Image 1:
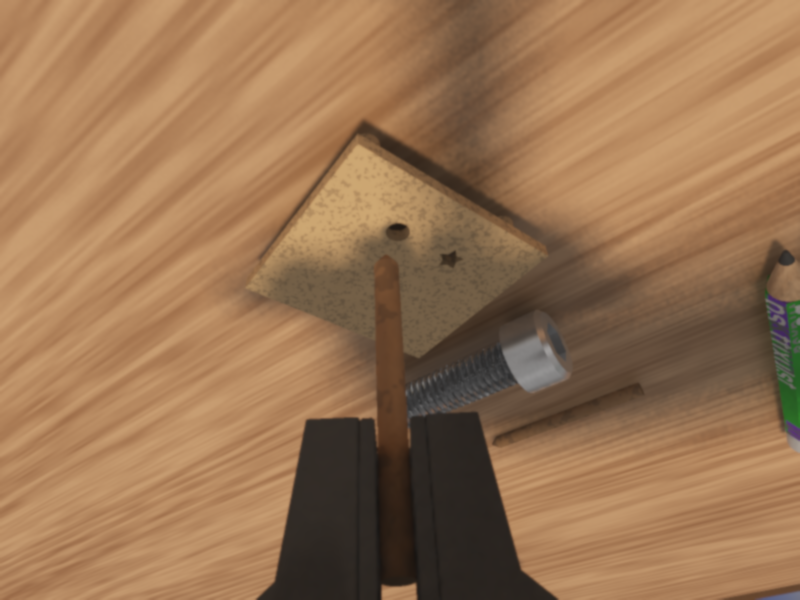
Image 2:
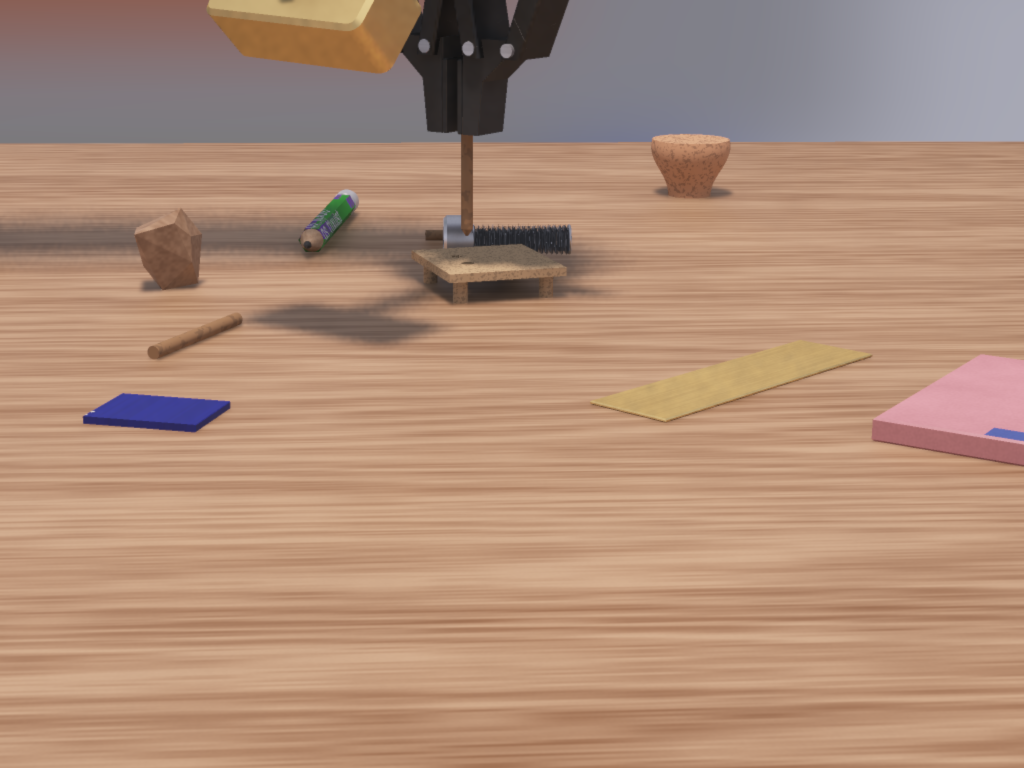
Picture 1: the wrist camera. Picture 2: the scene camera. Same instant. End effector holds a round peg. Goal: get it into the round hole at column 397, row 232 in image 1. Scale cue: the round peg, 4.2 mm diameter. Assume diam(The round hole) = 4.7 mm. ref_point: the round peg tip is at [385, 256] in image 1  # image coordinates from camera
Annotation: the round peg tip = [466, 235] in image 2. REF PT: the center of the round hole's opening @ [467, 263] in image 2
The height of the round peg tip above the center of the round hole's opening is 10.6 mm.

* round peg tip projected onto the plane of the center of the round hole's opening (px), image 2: [466, 265]
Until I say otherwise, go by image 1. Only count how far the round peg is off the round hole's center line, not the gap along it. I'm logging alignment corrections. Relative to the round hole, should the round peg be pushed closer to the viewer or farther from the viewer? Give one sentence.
It should be pushed farther from the viewer.
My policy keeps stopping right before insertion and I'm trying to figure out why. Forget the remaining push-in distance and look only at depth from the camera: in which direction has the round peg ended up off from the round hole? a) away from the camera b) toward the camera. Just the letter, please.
b
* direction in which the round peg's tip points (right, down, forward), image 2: [-0.01, 0.97, 0.26]
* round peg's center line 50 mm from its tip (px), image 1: [397, 559]
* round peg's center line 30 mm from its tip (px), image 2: [467, 149]
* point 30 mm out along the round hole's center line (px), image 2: [467, 177]
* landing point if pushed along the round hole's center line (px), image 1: [384, 216]
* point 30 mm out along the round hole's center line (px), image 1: [405, 361]
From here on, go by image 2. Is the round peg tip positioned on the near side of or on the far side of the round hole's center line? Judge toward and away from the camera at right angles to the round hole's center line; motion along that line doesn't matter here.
near side
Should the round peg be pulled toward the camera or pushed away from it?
pushed
